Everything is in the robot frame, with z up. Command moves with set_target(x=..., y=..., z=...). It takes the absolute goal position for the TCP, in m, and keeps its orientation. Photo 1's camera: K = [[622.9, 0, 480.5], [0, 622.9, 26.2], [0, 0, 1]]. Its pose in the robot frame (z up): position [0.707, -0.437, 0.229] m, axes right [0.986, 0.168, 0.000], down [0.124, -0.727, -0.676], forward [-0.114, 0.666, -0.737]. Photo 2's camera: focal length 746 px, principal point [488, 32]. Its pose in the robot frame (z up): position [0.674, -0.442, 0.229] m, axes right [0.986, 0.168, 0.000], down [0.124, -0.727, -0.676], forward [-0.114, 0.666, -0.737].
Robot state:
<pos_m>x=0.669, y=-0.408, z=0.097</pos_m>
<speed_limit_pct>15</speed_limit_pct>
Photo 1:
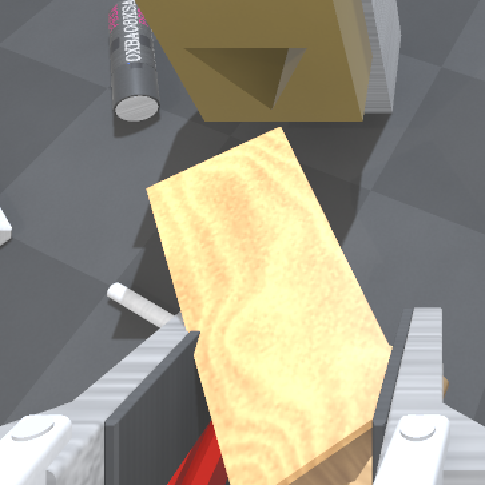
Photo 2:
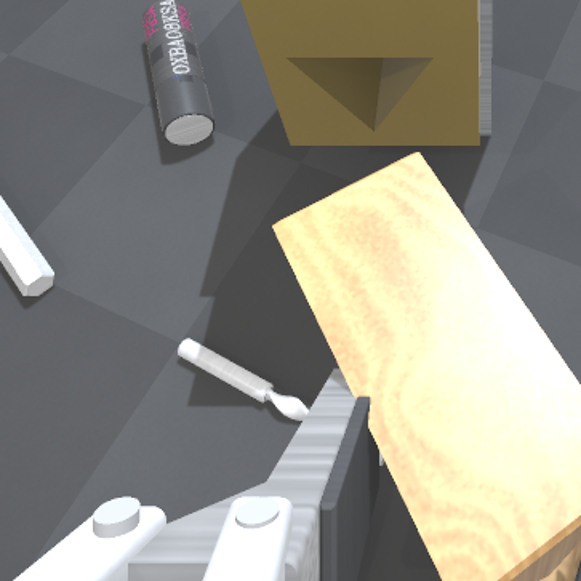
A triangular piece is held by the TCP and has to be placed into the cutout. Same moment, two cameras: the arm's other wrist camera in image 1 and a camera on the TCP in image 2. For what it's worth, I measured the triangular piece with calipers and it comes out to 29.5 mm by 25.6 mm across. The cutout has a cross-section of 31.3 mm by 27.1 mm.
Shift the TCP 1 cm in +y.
set_target(x=0.669, y=-0.398, z=0.097)

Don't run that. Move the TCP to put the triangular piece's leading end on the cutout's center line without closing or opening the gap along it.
set_target(x=0.668, y=-0.408, z=0.097)
